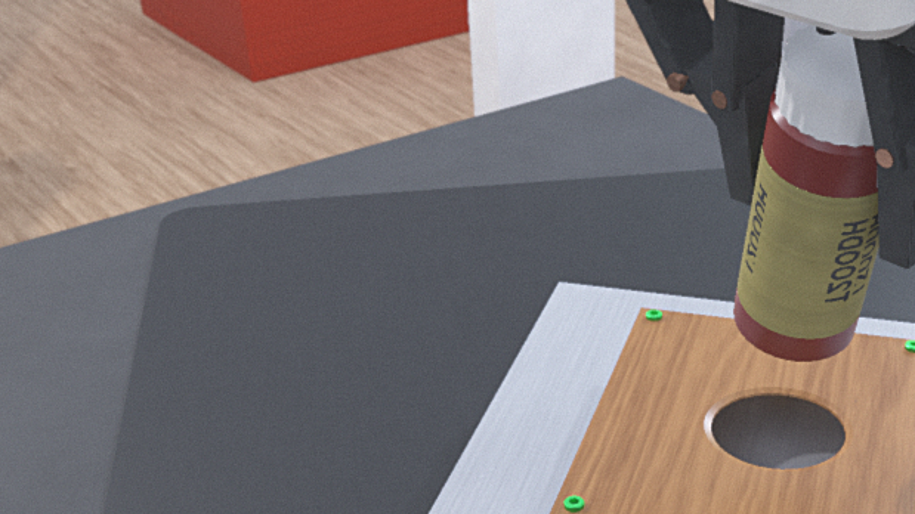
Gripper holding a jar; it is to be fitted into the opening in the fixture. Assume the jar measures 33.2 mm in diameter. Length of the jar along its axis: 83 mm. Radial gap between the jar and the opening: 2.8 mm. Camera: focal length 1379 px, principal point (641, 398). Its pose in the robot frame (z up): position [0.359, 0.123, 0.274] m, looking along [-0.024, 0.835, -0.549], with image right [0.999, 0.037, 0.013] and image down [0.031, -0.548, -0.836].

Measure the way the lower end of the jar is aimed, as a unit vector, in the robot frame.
[-0.08, 0.25, -0.97]
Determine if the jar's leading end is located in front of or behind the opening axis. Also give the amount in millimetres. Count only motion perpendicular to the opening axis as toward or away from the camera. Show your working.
Lower end at (793, 322), opening at (778, 427)
Gap along the axis ≈ 37.6 mm
Pushed straight in, it lands at (783, 436)
Its miss has a component of 9.2 px toward the viewer
Scale that way ≈ 1.97 px/mm
Offset = 9.2 / 1.97 = 4.7 mm
Answer: 4.7 mm in front
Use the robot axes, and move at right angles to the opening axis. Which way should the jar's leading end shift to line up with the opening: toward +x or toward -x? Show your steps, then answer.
Move to the right ≈ -1.7 mm, along [1.00, -0.09, 0.00]
Move away from the viewer ≈ 4.7 mm, along [0.09, 1.00, 0.00]
x: -1.7 × 1.0 + 4.7 × 0.09 = -1.3 mm
Answer: -x
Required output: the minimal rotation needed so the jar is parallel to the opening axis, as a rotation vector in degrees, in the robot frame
[-14, -4, 0]
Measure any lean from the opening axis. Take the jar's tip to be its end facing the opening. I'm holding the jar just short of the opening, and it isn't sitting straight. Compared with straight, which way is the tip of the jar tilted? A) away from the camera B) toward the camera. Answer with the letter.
A
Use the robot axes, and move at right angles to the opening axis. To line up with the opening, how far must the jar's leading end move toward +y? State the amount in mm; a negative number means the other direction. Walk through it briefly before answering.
Move to the right ≈ -1.7 mm, along [1.00, -0.09, 0.00]
Move away from the viewer ≈ 4.7 mm, along [0.09, 1.00, 0.00]
y: -1.7 × -0.09 + 4.7 × 1.0 = 4.9 mm
Answer: 4.9
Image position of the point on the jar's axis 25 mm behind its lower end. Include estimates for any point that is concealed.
(809, 253)
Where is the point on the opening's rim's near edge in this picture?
(775, 466)
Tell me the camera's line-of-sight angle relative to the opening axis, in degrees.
56
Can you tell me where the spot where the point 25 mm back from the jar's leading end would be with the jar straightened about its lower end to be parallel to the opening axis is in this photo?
(800, 239)
